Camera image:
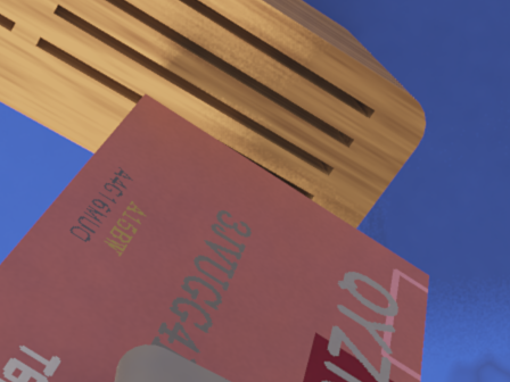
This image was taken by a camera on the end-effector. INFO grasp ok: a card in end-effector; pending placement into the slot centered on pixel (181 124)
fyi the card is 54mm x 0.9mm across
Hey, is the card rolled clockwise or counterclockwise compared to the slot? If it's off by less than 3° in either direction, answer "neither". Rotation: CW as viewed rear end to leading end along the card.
neither
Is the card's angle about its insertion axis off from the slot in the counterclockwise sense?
Yes.
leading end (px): (287, 187)
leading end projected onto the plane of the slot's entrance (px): (274, 155)
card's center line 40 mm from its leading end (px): (233, 325)
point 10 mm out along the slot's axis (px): (184, 142)
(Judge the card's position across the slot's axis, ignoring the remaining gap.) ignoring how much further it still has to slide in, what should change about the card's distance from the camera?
make it closer
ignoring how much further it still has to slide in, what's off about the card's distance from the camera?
it's too far
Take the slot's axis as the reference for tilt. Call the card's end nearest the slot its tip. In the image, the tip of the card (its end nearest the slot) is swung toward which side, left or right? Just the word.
right
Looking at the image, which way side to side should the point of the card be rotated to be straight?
Left
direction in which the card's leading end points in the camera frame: [0.25, -0.50, 0.83]
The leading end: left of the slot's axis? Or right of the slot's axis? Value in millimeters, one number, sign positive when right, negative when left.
13.9
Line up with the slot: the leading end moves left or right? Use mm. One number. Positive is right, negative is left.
-13.9
